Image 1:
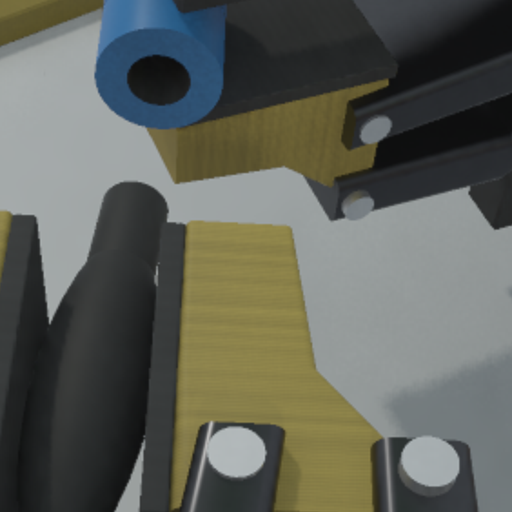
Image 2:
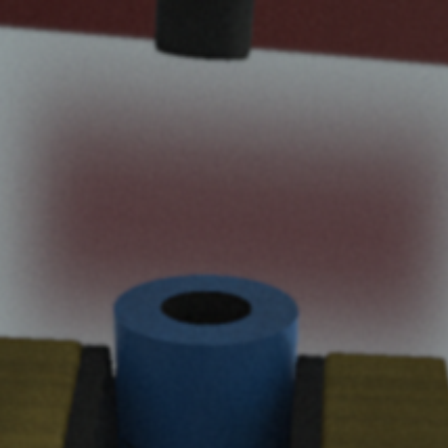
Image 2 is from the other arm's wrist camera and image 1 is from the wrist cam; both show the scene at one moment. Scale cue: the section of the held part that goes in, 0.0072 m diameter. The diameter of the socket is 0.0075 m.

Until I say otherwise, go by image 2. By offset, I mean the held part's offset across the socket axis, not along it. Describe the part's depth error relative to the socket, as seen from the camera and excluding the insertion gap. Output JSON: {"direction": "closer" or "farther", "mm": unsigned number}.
{"direction": "farther", "mm": 1.3}
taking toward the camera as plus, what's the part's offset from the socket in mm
-1.3 mm
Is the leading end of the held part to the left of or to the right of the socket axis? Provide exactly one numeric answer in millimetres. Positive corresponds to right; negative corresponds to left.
-0.3
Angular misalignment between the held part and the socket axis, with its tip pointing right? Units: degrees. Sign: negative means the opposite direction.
-3
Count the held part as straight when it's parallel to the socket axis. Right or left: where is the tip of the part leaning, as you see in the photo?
left
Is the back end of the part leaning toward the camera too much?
No
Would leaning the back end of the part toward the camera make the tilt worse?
No
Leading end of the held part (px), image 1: (136, 205)
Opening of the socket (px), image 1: (158, 80)
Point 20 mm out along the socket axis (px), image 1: (147, 205)
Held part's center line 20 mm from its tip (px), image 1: (102, 346)
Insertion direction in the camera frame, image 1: [0.03, -0.81, 0.59]
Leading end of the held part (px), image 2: (202, 53)
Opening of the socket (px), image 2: (206, 307)
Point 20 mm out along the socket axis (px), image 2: (206, 53)
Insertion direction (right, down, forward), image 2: [-0.04, 0.86, 0.51]
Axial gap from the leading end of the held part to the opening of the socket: 19.6 mm
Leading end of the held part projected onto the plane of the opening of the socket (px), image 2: (202, 301)
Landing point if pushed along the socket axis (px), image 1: (147, 83)
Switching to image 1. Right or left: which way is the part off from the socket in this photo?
It's off to the left.
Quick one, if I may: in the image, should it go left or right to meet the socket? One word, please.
right
